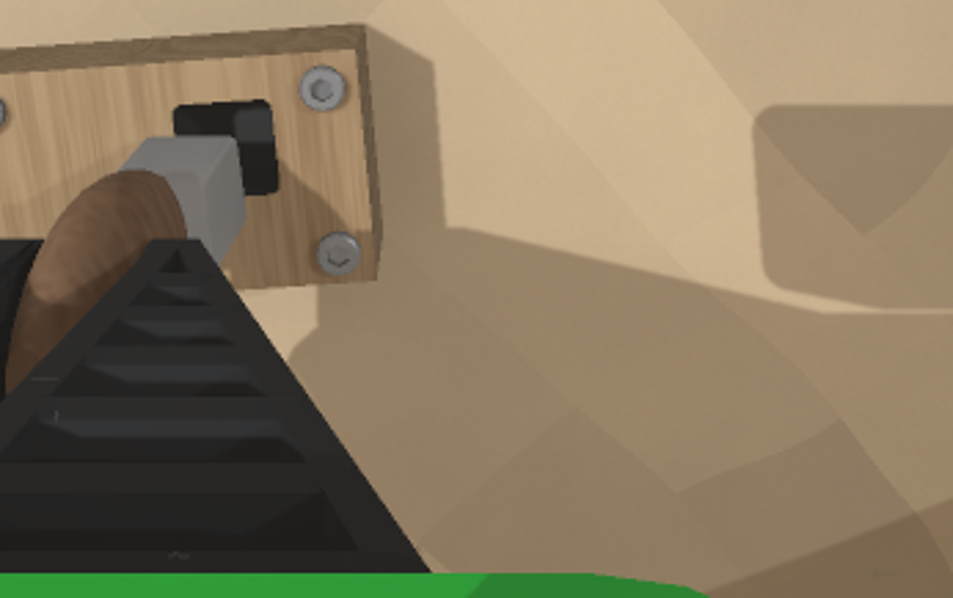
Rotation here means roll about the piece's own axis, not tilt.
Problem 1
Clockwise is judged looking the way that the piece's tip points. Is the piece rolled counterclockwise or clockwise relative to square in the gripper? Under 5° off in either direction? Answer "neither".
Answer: neither
